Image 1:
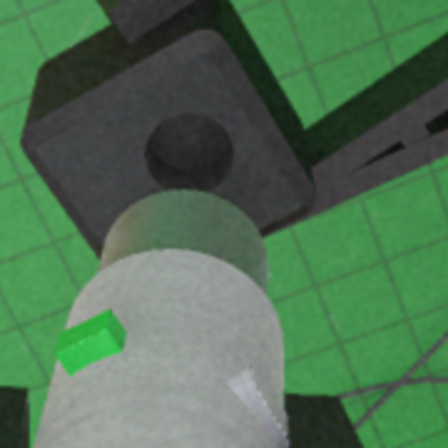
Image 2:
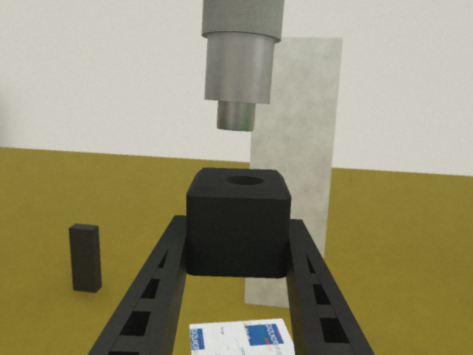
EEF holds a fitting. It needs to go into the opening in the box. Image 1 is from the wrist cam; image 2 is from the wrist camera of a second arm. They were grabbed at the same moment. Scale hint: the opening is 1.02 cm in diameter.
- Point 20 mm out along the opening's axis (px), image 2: (247, 103)
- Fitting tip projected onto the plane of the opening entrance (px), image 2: (233, 178)
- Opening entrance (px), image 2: (244, 180)
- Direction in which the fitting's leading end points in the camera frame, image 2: [-0.07, 0.98, 0.17]
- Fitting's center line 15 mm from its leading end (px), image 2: (239, 70)
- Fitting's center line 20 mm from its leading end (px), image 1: (176, 329)
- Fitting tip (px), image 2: (235, 129)

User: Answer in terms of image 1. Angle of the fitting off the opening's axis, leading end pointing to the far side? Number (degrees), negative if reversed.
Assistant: 0
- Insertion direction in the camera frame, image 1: [-0.01, -0.48, 0.88]
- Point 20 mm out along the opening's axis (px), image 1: (190, 235)
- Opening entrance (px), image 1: (189, 154)
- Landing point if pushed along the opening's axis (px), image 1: (189, 181)

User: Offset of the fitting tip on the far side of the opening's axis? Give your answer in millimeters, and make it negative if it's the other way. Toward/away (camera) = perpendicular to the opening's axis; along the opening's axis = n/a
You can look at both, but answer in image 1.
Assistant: 3

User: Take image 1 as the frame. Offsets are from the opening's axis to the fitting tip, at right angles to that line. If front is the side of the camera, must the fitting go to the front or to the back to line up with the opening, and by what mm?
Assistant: To the front, 3 mm.
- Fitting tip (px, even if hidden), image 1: (189, 233)

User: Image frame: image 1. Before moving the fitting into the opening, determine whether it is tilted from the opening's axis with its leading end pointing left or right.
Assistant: Right

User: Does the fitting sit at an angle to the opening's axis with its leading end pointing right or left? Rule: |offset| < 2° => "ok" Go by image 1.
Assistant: Right

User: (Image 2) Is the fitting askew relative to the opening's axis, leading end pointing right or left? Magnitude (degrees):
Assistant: 2° left

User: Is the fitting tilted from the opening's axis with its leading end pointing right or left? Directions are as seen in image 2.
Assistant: Left
